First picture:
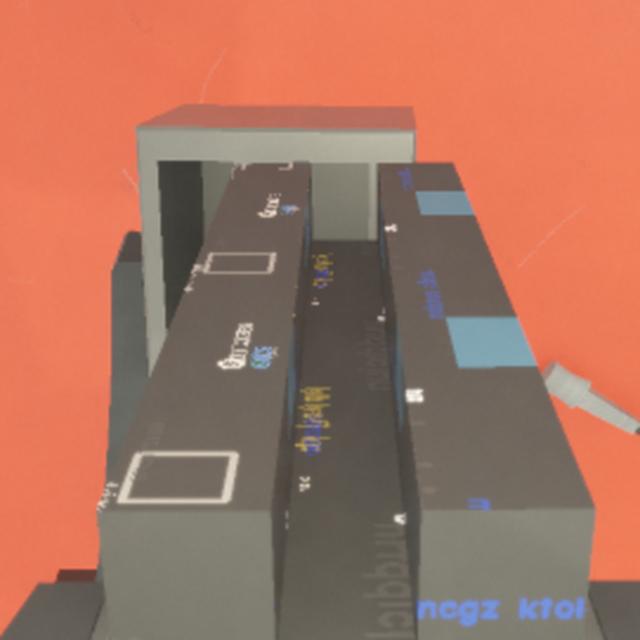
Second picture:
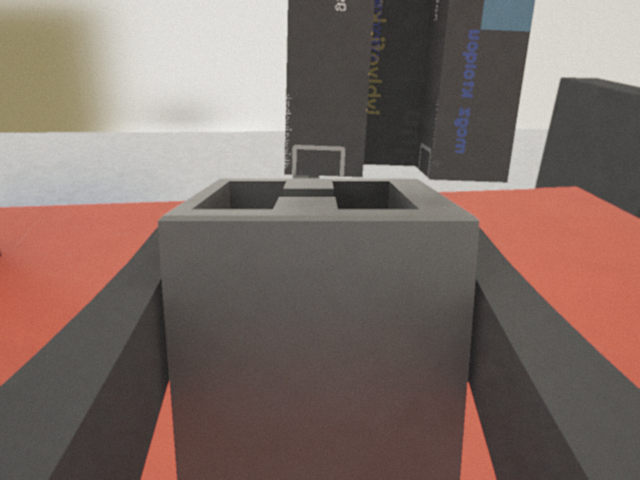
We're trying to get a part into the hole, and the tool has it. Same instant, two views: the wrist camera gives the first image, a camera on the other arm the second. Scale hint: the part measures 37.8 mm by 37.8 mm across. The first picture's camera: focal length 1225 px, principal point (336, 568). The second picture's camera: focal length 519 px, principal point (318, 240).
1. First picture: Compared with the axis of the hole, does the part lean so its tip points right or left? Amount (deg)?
left, 2 deg

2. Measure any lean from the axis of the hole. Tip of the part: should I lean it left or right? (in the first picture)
Right.

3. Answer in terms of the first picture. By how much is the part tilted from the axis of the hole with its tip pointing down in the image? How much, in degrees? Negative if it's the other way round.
-4

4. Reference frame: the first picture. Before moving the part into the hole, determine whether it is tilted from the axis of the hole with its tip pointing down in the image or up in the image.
up

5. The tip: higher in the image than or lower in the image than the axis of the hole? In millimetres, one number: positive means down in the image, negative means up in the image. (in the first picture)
-1.1

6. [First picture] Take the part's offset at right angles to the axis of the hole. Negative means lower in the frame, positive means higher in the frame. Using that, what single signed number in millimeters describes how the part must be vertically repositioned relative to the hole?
-1.1 mm

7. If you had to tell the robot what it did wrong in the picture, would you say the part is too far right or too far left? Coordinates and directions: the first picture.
I'd say it's too far right.

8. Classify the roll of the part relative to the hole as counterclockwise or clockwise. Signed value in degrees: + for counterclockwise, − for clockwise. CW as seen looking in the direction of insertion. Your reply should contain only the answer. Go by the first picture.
+1

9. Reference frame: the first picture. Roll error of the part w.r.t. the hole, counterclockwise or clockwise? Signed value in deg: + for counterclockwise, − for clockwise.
+1
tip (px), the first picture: (344, 271)
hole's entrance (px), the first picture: (265, 269)
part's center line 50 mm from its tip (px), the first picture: (345, 363)
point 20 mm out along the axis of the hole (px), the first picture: (253, 292)
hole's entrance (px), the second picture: (307, 192)
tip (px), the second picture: (381, 160)
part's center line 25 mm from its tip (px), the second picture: (392, 28)
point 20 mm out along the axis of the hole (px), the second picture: (307, 90)
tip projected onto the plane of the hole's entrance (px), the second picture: (381, 191)
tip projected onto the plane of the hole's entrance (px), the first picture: (346, 264)

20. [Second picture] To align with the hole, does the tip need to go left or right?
left
